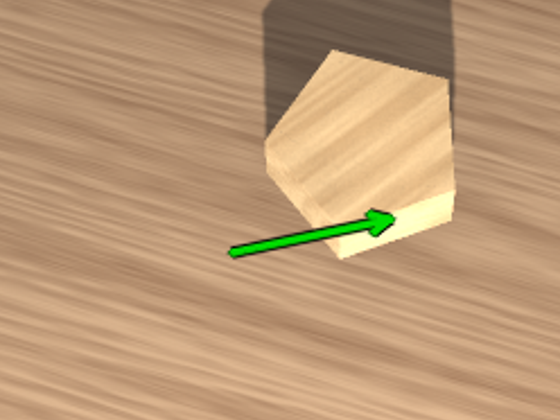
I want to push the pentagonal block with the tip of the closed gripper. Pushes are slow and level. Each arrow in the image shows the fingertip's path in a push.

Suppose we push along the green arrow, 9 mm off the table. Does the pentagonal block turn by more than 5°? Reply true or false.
true
